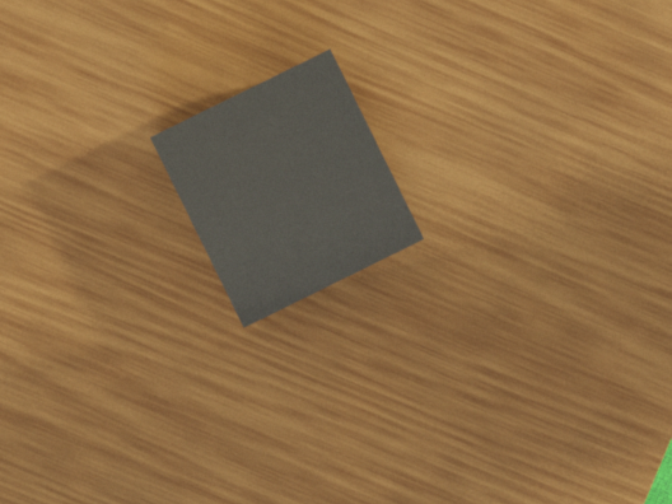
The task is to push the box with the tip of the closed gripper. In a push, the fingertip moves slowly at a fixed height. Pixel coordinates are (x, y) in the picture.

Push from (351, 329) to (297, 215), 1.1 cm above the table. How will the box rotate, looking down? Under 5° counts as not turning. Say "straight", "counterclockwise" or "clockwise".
straight
